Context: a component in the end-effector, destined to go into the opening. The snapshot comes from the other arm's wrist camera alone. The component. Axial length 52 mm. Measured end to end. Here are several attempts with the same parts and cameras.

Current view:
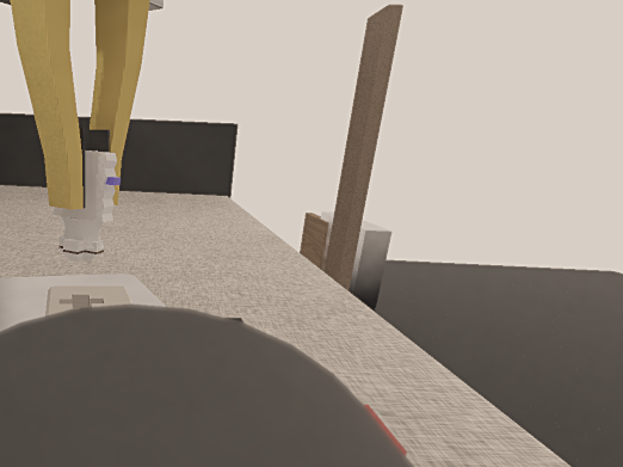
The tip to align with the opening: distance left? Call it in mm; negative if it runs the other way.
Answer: 0.0
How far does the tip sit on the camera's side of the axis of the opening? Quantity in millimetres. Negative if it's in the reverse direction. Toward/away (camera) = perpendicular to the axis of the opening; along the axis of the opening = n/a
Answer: -2.7
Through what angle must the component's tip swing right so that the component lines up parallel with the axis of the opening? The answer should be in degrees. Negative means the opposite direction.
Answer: 3
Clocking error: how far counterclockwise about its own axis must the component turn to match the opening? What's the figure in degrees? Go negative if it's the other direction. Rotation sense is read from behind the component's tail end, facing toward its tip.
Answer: 32
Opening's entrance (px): [81, 300]
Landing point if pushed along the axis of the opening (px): [81, 299]

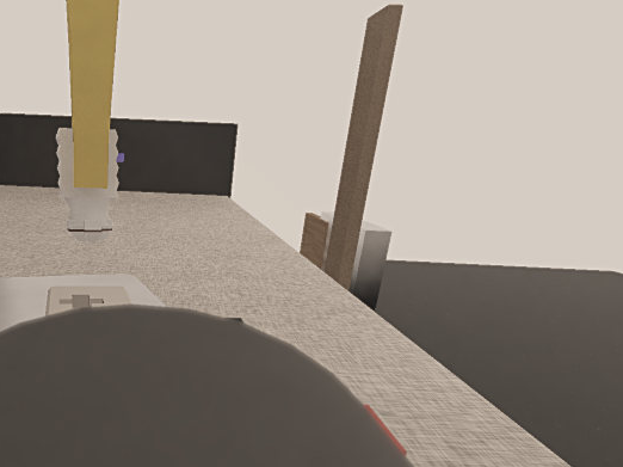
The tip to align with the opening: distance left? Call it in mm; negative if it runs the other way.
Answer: 4.6
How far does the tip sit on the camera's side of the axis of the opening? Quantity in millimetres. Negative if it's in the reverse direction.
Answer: -5.4
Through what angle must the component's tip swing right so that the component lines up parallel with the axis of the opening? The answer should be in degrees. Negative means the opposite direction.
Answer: -2
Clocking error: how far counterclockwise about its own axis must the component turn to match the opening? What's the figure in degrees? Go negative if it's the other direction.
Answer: -7
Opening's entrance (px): [81, 300]
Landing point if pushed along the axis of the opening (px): [90, 297]

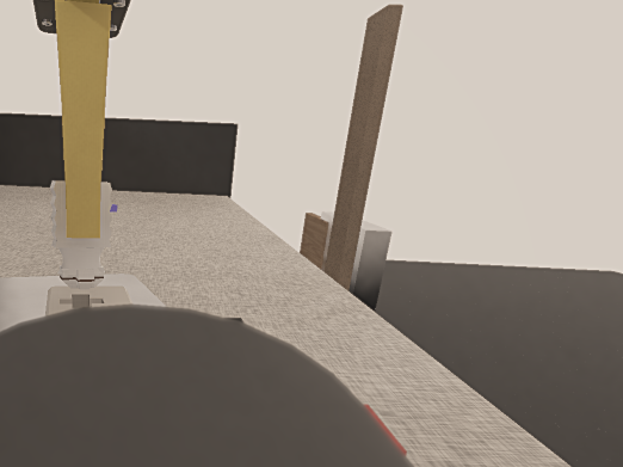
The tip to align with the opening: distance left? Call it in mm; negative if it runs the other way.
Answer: 0.4
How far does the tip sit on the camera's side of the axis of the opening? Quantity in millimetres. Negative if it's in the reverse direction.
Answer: -2.3
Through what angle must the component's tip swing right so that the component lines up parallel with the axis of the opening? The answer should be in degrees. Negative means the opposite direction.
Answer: 0
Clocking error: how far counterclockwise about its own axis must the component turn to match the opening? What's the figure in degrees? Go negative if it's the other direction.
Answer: -11
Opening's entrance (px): [81, 300]
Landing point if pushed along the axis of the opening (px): [81, 299]

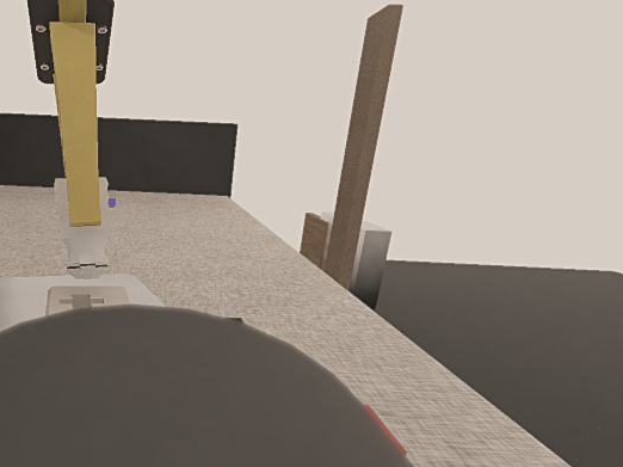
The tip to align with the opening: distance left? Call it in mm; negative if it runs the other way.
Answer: 3.5
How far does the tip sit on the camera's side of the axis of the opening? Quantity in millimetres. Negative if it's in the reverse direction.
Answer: -11.9
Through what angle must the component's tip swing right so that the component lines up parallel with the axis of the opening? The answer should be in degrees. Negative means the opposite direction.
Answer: -4
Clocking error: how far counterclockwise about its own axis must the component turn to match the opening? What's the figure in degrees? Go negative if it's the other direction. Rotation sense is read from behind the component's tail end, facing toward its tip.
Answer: 0
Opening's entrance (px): [81, 300]
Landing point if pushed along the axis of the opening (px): [87, 293]

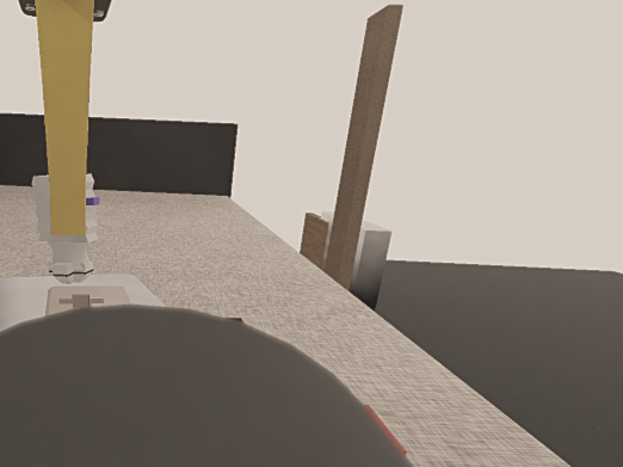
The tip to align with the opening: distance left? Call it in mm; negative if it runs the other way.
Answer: -4.4
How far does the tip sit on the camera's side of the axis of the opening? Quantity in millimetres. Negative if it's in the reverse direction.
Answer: -4.1
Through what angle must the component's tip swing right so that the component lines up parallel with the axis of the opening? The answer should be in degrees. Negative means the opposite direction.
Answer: -5
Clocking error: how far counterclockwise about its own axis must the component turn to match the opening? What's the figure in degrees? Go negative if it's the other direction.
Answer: 31
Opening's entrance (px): [81, 300]
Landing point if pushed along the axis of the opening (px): [72, 298]
